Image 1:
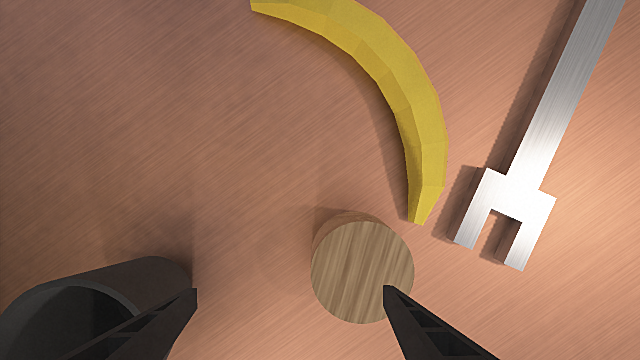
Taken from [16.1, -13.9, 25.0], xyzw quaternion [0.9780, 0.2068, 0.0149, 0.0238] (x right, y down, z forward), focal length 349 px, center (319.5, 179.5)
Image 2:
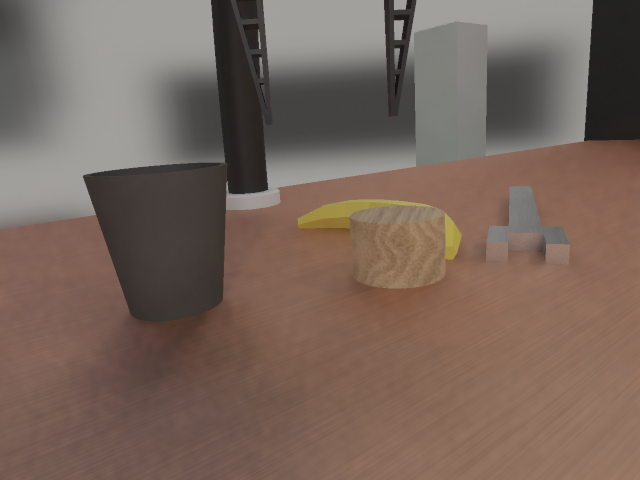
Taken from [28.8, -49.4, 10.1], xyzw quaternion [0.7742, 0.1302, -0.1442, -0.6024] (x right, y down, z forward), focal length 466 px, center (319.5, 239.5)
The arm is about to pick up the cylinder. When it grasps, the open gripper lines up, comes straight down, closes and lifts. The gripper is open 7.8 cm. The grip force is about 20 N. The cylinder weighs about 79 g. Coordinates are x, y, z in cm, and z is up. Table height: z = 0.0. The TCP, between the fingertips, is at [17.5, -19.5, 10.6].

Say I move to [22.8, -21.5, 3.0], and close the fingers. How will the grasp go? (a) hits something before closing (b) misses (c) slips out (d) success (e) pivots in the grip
c

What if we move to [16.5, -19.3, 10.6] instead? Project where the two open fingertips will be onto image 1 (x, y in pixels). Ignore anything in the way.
[175, 285] and [362, 282]

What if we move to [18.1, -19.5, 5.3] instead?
[237, 266] and [374, 264]
